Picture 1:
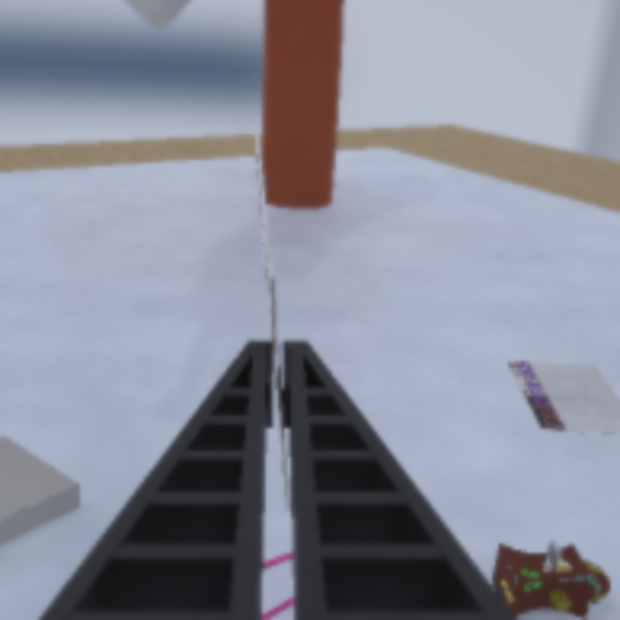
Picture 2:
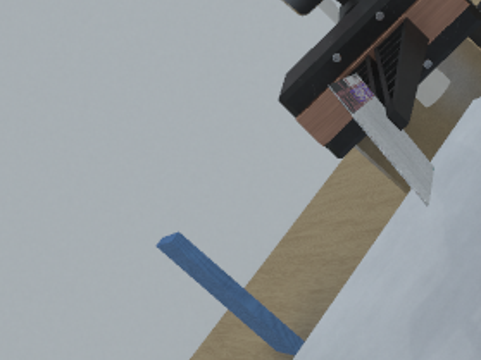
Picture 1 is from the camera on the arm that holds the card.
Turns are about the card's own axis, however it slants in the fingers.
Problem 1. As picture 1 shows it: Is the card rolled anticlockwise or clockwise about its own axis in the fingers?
Anticlockwise
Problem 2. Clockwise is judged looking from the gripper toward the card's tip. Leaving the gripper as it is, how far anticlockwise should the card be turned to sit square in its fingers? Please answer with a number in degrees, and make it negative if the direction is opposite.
-3.5
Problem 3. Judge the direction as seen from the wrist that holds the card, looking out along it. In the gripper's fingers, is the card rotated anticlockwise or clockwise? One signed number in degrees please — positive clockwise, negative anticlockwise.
-3.5
